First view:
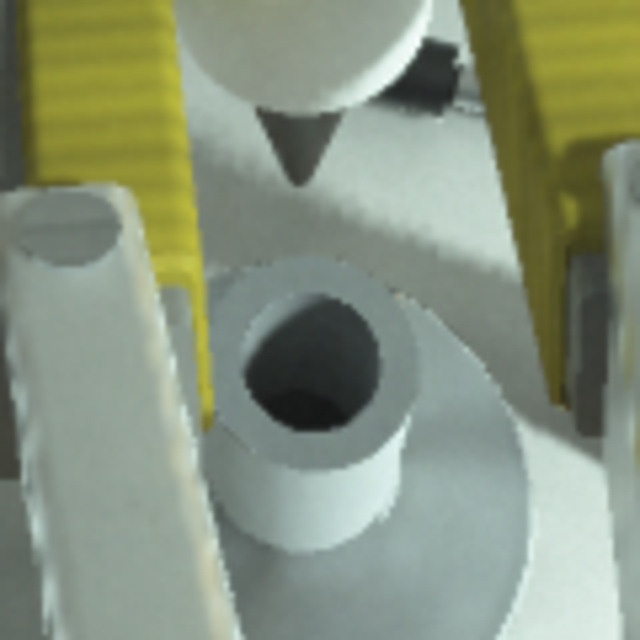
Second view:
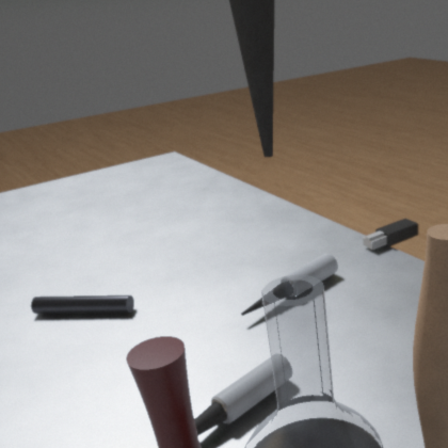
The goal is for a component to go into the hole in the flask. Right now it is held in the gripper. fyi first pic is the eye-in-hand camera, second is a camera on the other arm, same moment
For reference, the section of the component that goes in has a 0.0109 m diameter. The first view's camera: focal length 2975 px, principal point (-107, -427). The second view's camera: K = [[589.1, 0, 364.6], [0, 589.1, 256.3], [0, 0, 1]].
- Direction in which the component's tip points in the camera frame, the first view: [0.12, 0.45, 0.89]
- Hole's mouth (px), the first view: (311, 362)
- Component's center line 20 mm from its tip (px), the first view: (299, 90)
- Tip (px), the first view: (299, 171)
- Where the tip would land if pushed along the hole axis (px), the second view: (285, 298)
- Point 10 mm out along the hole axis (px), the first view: (314, 335)

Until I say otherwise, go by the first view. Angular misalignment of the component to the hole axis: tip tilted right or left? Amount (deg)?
1° right
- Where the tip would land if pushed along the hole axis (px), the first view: (287, 304)

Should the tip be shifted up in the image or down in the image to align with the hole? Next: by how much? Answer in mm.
4.9 mm down

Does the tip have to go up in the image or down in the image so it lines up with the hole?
Down
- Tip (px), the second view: (268, 156)
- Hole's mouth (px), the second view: (292, 289)
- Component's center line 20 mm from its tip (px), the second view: (259, 73)
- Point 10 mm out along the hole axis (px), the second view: (289, 258)

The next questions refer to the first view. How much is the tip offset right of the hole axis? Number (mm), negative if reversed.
-1.7

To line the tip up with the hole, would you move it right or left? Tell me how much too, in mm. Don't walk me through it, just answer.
1.7 mm right

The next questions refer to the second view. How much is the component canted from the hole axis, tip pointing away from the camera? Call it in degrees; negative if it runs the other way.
1

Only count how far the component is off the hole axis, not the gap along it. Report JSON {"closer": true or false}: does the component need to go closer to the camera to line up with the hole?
{"closer": false}

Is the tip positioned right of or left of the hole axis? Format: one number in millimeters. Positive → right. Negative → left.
-2.3
